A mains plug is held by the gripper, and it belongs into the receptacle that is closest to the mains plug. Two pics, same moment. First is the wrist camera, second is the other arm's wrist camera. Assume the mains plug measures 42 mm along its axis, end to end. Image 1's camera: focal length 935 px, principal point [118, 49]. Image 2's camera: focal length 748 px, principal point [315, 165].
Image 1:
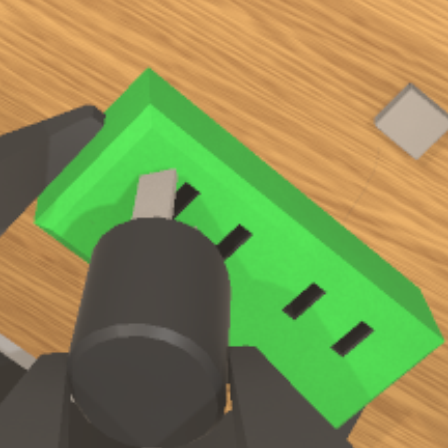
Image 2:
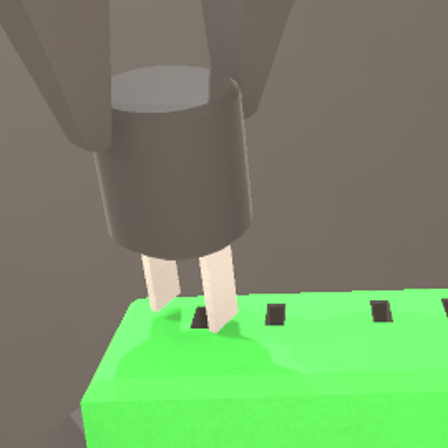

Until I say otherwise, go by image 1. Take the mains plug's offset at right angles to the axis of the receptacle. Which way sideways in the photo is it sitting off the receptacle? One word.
left
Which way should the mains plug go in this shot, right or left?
It should go right.
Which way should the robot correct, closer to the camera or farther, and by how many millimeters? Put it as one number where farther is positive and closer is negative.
+5.4 mm
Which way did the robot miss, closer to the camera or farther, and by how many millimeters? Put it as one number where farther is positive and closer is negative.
-5.4 mm
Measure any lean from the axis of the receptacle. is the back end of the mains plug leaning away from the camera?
yes
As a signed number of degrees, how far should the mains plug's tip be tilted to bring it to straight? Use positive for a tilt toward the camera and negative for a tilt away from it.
-6.1°
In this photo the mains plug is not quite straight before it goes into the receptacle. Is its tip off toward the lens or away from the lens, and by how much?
Toward the lens, 6.1°
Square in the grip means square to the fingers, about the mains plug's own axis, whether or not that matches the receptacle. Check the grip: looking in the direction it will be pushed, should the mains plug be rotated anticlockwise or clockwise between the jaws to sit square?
It should be rotated clockwise between the jaws.
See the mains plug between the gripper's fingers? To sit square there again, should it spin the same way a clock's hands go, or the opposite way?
It should spin the same way as a clock's hands, by 16.5°.
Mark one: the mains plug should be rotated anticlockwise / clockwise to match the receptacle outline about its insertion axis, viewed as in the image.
anticlockwise
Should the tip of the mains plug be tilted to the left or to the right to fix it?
The tip should be tilted to the left.
